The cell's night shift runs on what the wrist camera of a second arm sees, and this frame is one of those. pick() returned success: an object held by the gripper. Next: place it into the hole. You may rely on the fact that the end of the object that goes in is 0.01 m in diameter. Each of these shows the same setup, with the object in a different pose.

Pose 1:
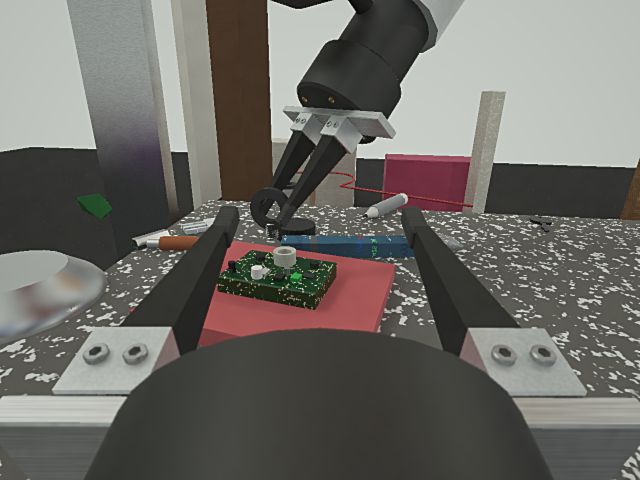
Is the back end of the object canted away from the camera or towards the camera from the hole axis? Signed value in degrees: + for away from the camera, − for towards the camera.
2
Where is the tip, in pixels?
x=272, y=237
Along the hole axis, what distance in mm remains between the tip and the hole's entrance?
6 mm

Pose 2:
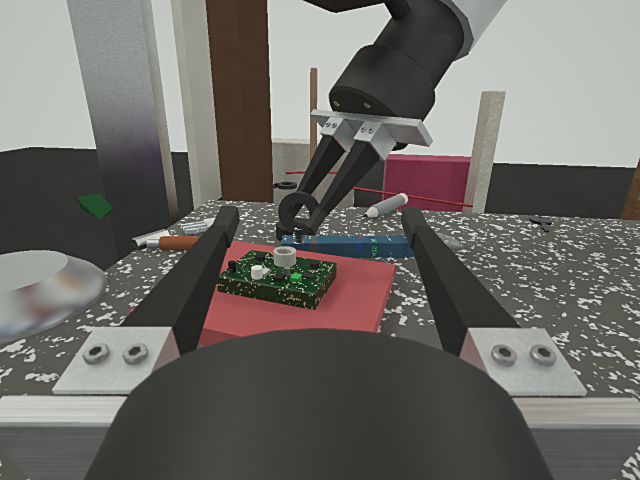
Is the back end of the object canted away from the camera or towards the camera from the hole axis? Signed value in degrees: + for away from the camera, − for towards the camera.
0
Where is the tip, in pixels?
x=298, y=241
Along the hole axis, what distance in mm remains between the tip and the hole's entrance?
4 mm

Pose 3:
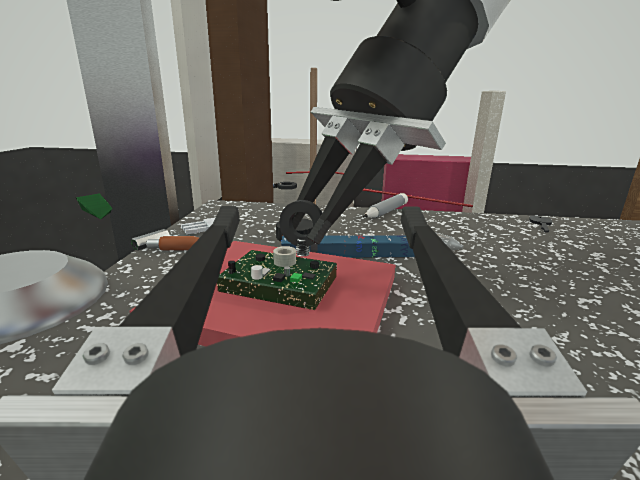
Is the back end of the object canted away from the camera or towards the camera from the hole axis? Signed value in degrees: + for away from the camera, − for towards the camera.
6
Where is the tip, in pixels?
x=302, y=254
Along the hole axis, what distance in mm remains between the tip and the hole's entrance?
4 mm

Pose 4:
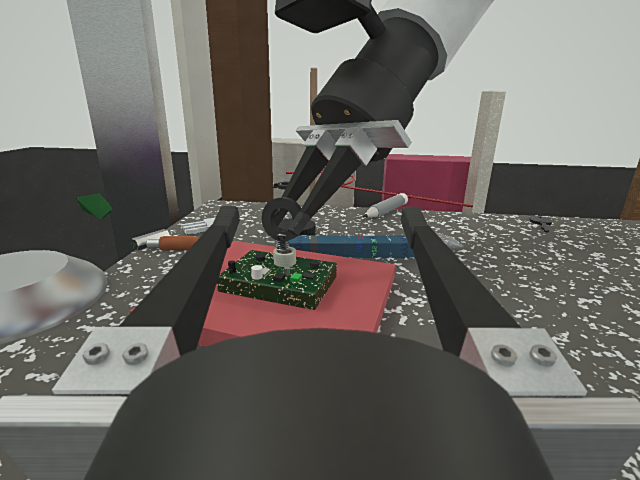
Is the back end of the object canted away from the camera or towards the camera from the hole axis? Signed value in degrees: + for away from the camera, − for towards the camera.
8
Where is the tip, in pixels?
x=282, y=249
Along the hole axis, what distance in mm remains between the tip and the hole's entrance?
1 mm

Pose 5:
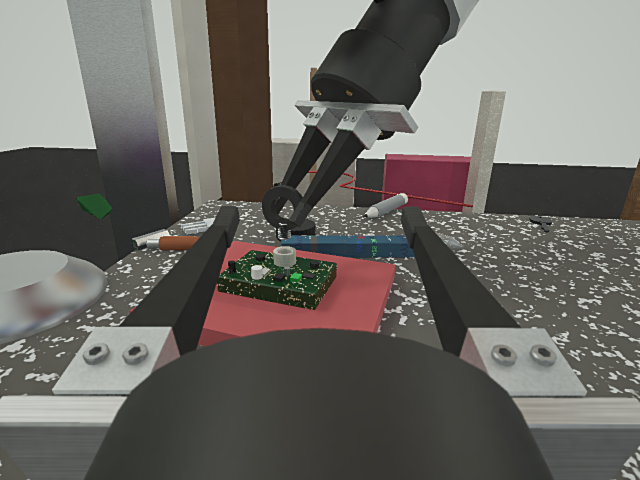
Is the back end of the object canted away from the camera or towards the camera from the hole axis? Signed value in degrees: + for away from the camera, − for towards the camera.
0
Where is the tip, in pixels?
x=284, y=237
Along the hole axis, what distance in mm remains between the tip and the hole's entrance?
11 mm

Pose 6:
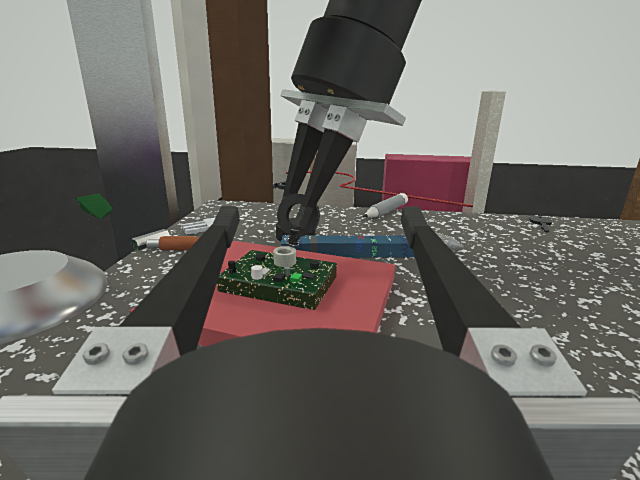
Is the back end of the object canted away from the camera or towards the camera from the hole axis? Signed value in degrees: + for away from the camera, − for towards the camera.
13
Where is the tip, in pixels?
x=292, y=244
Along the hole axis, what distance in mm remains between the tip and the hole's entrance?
3 mm

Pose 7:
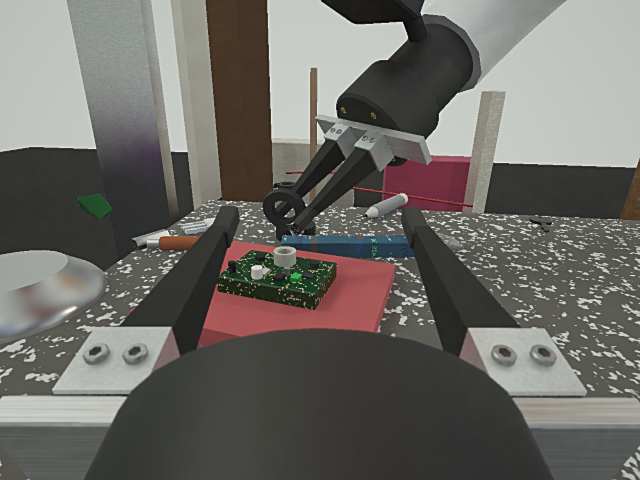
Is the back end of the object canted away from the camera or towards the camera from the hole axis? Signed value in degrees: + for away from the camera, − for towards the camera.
-7
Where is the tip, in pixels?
x=298, y=233
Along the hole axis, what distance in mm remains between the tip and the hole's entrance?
11 mm

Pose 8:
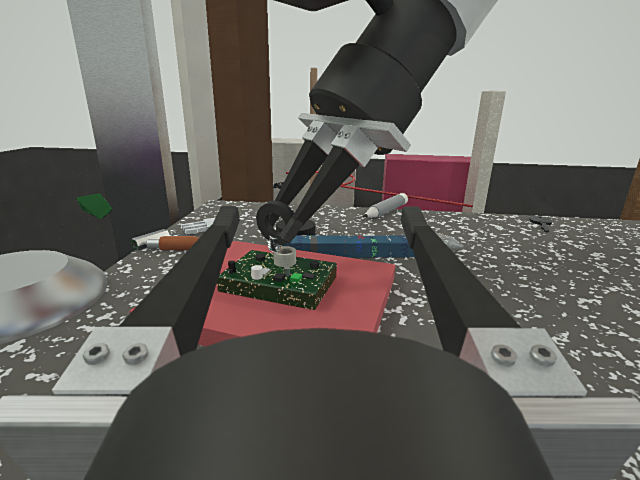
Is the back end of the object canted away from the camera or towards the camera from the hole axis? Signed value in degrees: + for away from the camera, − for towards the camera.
-13
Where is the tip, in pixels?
x=274, y=248
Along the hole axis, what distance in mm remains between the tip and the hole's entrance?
1 mm
